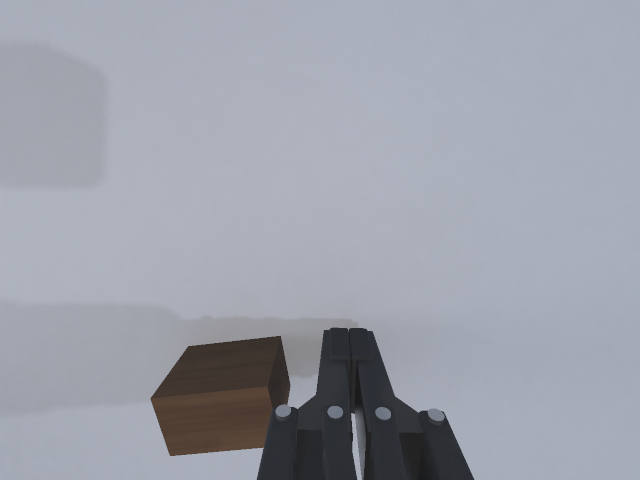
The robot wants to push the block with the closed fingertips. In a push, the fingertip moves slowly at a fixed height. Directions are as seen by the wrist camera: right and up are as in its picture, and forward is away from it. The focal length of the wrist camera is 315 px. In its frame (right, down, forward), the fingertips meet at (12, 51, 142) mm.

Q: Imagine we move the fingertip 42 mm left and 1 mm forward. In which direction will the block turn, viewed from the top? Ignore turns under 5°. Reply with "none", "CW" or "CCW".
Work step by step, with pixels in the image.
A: The push goes from (347, 353) to (255, 352).
In the image, it goes mostly left.
The center of mass is at (229, 391). Projected to the push's height, it's at (235, 377).
The push's line passes above the center of mass.
Pushing left, above the center of mass, turns it counterclockwise.
Answer: CCW
